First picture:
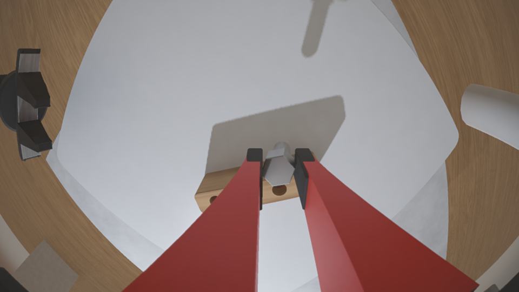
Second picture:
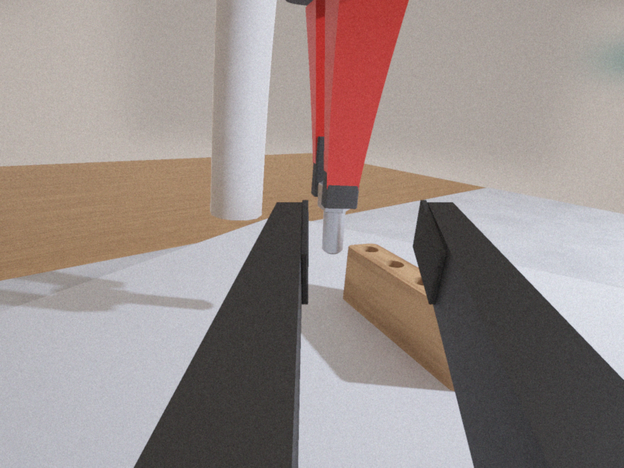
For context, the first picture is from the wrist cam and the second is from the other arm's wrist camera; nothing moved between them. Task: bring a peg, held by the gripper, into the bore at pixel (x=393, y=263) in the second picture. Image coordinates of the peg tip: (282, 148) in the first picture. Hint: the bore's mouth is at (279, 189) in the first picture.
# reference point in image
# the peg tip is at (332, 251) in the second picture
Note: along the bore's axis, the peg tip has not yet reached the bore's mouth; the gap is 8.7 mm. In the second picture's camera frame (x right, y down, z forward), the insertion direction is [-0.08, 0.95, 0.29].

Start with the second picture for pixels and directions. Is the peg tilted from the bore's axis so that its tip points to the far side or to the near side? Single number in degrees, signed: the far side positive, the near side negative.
9
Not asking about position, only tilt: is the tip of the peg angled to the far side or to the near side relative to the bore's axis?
Far side
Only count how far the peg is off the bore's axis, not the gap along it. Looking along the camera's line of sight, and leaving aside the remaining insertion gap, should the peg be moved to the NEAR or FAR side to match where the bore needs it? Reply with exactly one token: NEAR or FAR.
FAR
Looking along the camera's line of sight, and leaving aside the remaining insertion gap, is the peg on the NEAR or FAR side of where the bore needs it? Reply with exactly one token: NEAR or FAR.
NEAR
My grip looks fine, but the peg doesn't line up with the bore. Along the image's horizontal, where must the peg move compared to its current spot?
To the right of it.
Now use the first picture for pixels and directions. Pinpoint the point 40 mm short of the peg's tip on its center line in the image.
(278, 169)
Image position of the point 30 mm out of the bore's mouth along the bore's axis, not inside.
(282, 210)
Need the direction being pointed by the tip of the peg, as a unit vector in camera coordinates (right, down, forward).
[0.16, -0.26, 0.95]
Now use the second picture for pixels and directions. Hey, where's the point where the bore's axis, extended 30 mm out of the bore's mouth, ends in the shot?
(400, 218)
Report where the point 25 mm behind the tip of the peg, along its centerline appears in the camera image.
(334, 213)
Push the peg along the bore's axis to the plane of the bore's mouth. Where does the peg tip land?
(330, 264)
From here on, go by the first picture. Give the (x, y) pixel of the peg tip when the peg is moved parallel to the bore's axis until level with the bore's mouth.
(281, 144)
